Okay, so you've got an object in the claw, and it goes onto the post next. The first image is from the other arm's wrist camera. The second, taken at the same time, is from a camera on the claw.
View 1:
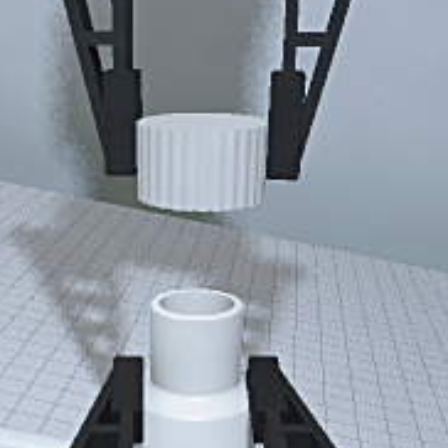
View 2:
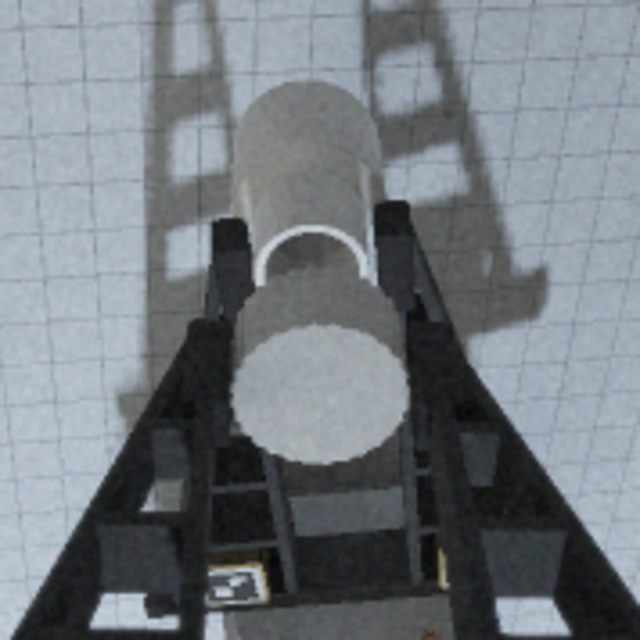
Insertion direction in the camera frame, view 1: [0.00, 0.91, 0.42]
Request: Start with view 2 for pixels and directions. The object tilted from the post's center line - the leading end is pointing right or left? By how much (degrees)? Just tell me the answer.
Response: 0 degrees
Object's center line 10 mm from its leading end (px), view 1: x=202, y=148
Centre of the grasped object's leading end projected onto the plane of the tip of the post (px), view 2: x=313, y=260
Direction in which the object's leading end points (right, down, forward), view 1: [0.00, 0.91, 0.42]
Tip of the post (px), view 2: x=311, y=273
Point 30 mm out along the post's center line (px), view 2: x=316, y=377
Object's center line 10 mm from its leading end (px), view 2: x=319, y=375
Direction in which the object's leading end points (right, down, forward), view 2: [0.01, -0.62, 0.79]
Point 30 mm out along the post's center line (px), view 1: x=199, y=164
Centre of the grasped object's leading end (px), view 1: x=200, y=196
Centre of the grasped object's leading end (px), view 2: x=317, y=337
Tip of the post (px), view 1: x=196, y=302
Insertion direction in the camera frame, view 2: [0.01, -0.62, 0.79]
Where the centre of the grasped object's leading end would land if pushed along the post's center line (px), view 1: x=198, y=299
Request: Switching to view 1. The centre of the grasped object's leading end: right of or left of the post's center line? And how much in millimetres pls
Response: 0.4 mm right
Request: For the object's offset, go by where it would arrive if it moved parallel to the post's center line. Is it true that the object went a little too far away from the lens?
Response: Yes
